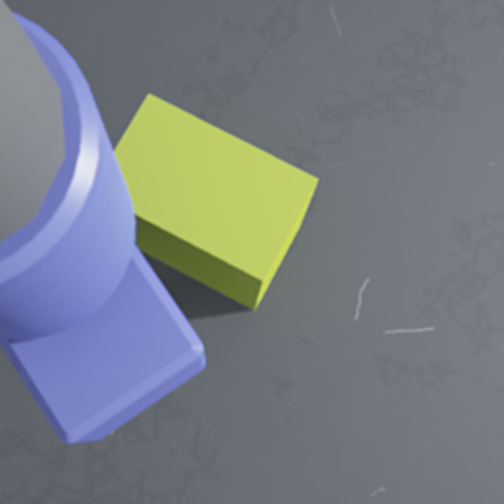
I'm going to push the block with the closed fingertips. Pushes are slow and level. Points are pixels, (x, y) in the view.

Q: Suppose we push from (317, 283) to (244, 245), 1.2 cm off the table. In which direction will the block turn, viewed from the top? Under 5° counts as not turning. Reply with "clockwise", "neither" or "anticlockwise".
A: neither
